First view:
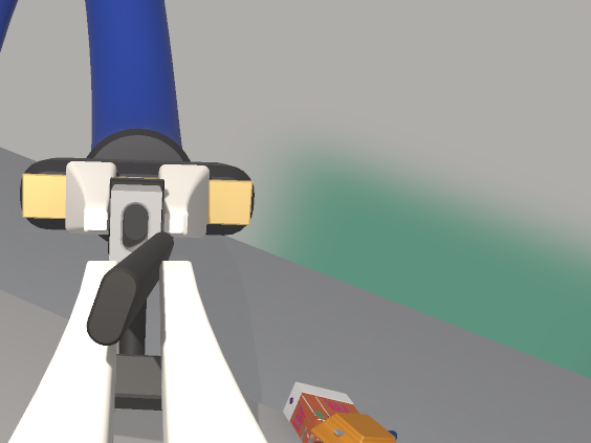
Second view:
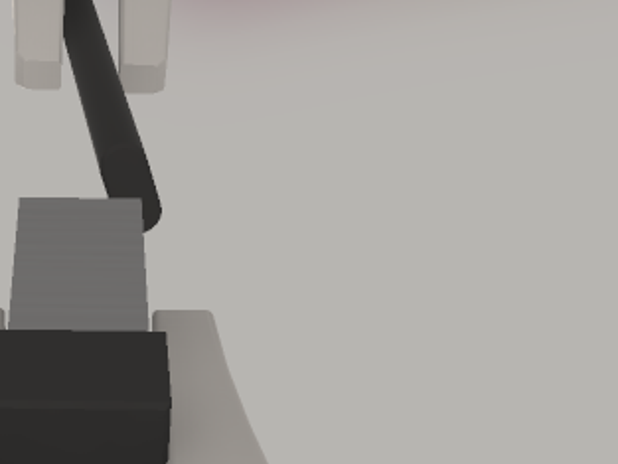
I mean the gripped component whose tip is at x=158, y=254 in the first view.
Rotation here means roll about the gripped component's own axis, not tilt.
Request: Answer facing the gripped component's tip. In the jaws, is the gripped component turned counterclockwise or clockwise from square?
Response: Counterclockwise
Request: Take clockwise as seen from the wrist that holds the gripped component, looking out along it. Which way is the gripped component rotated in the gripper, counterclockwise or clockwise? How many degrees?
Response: Clockwise, 20°
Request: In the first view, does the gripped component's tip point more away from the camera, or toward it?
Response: Away
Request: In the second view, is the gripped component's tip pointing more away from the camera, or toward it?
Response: Toward
